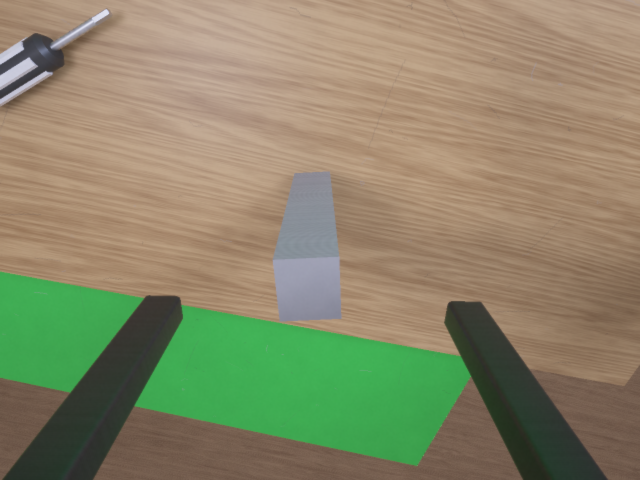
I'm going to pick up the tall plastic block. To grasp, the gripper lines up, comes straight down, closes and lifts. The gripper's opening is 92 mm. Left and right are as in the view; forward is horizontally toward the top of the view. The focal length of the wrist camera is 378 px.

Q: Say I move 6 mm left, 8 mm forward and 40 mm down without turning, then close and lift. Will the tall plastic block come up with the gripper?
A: Yes

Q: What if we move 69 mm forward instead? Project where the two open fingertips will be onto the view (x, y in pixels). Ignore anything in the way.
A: (149, 96) and (478, 104)

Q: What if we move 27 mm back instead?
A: (193, 365) and (435, 369)

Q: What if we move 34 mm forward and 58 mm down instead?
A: (214, 172) and (415, 176)

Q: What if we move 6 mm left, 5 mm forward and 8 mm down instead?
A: (173, 283) and (424, 288)
